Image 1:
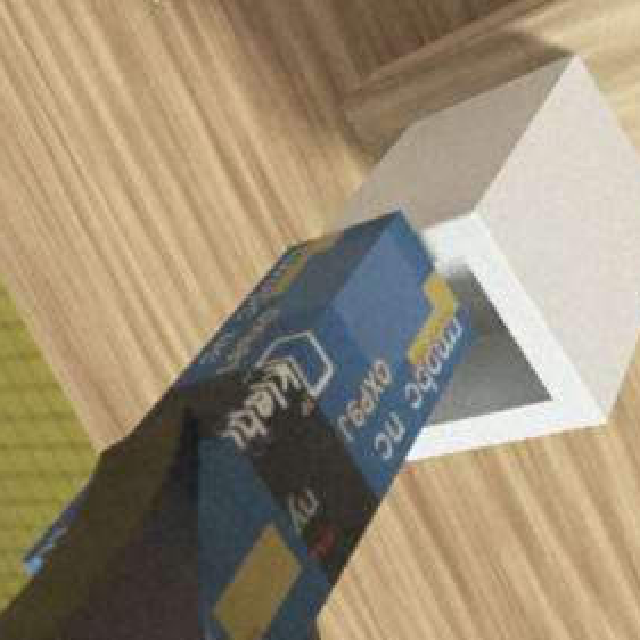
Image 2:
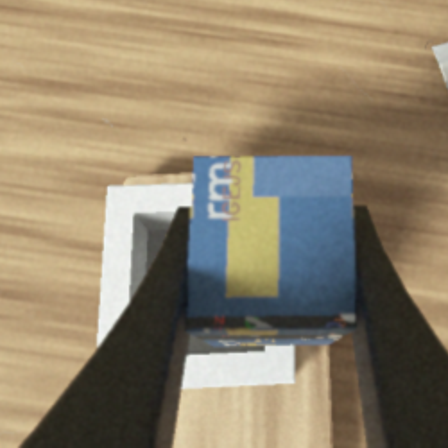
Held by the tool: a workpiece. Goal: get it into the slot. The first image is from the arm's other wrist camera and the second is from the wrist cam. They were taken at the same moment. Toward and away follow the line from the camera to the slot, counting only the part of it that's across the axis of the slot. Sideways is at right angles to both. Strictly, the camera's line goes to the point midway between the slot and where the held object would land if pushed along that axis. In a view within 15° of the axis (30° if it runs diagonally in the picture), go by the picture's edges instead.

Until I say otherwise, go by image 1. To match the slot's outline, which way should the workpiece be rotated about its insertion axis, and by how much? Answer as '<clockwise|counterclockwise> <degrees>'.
counterclockwise 2
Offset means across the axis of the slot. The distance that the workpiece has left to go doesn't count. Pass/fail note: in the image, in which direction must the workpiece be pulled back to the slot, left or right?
Right
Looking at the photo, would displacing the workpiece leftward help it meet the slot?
No
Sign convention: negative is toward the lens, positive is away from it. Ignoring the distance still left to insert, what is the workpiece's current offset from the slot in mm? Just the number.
-10
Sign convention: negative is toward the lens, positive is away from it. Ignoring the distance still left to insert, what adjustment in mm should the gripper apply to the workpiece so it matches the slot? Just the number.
10
